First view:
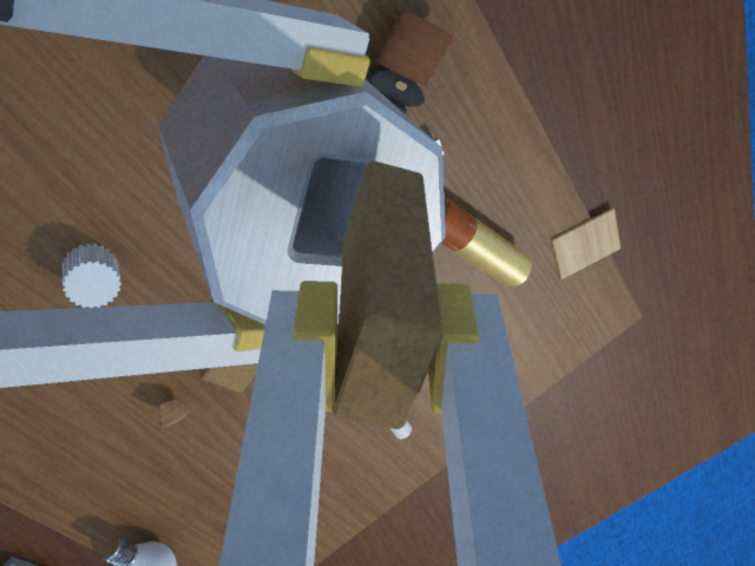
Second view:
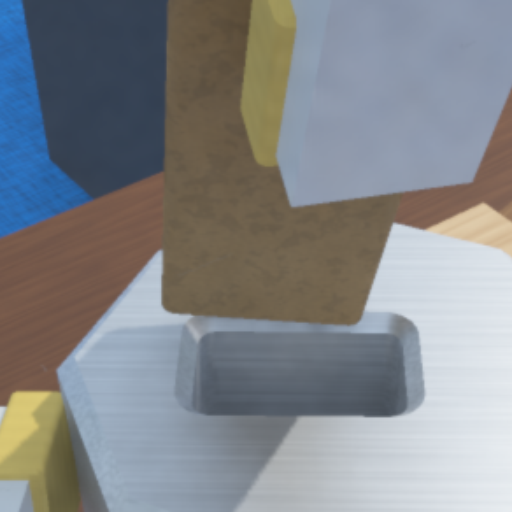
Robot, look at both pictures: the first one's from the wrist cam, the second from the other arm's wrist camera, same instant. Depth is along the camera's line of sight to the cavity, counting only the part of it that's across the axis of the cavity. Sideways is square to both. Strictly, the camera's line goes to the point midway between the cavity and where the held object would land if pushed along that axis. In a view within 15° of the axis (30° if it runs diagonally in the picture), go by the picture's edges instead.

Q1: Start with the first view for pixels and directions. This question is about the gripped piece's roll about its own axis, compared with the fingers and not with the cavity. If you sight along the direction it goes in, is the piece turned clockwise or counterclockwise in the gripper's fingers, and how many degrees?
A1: Clockwise, 15 degrees
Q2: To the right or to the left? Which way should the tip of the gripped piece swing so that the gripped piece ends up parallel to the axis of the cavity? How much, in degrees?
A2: Left, 18°
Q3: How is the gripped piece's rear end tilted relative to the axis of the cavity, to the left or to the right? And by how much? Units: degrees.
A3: Left, 18°
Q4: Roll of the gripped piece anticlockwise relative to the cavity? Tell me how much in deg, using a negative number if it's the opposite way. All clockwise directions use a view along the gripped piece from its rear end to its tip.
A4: 1
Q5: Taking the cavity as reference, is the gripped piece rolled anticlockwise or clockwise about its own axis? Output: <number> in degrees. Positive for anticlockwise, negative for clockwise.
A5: 1
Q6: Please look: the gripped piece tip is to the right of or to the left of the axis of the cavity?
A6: Right
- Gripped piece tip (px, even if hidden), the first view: [382, 209]
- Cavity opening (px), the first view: [334, 212]
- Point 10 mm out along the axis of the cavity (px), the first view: [346, 230]
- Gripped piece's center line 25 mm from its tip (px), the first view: [383, 263]
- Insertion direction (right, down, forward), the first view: [-0.36, -0.51, 0.78]
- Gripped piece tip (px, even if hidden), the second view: [263, 274]
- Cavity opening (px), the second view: [300, 361]
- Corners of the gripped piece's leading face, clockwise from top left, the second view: [171, 224], [355, 238], [356, 324], [165, 311]
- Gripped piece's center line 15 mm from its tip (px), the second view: [274, 205]
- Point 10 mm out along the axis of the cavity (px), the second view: [300, 299]
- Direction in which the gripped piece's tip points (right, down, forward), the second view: [-0.12, 0.44, 0.89]
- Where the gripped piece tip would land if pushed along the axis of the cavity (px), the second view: [263, 311]
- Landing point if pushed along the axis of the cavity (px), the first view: [373, 199]
